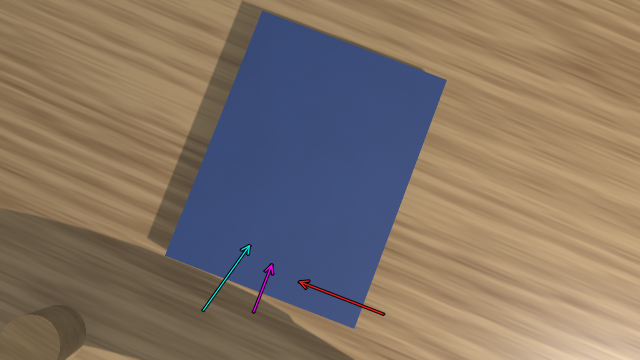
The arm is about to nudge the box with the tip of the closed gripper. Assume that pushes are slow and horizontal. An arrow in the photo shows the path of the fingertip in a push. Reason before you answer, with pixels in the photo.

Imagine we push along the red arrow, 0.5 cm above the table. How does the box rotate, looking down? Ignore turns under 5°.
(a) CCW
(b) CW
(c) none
Center of mass: (307, 168)
Path: (383, 314) to (299, 281)
Looking along the push, its line passes 8.6 cm left of the center of mass.
Pushing on the left turns it clockwise.
Answer: b
